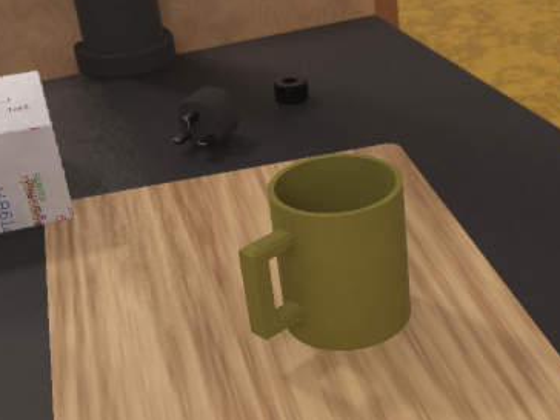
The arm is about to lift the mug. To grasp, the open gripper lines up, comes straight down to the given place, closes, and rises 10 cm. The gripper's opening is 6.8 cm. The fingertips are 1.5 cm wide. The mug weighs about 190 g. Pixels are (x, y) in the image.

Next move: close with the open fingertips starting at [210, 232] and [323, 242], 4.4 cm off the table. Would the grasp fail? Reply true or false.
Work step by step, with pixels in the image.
Way in: clear.
The fingers overlap it by 4.0 cm from their tips.
Width at the pads: 0.3 cm
Once gripped, the pads press on it about 10° from head-on.
Weight: about 190 g
Center of mass: [335, 264], 3.2 cm horizontally from the middle of where it's gripped
The pads can hold that.
Answer: false
